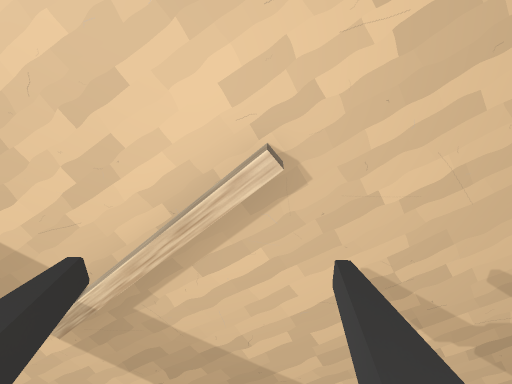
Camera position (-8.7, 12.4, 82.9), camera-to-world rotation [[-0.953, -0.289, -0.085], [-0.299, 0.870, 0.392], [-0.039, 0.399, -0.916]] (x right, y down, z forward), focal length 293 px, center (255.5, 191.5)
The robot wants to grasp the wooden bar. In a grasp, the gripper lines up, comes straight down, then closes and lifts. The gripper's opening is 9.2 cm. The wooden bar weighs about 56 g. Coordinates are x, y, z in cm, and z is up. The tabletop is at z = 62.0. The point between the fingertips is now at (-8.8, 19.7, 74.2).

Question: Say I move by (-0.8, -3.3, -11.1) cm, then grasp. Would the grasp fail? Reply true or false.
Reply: true

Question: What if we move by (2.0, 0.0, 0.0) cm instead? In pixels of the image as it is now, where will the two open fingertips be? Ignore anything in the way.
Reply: (32, 254) and (281, 257)

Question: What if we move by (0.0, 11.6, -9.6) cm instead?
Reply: (142, 302) and (252, 304)

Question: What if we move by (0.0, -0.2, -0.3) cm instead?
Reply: (91, 259) and (333, 262)
